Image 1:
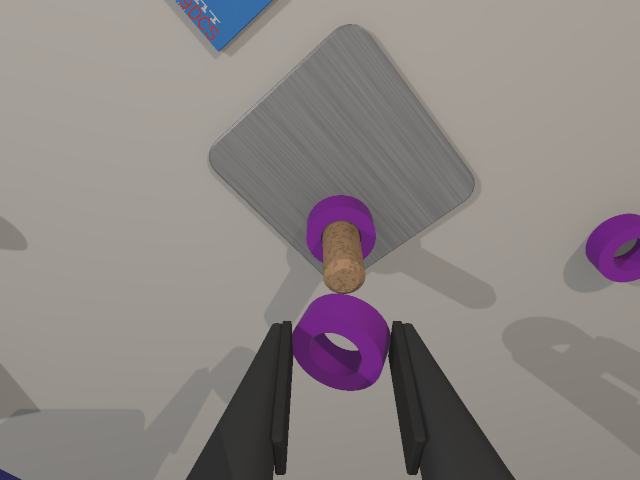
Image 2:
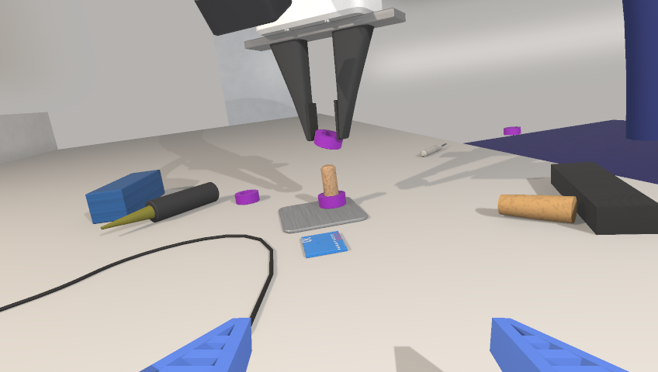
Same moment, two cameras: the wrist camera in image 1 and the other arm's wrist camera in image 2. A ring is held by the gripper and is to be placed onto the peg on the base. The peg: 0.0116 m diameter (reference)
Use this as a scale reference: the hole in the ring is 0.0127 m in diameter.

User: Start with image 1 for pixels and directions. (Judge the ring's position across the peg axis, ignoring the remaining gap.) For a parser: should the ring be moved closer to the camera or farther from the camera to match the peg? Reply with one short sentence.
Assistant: It should be moved closer to the camera.
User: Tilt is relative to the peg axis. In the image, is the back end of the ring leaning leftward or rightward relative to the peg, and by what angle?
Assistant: Leftward, 20°
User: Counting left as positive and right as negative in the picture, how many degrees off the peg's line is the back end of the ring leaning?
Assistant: 20°
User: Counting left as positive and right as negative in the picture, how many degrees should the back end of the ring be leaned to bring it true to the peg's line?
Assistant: -20°
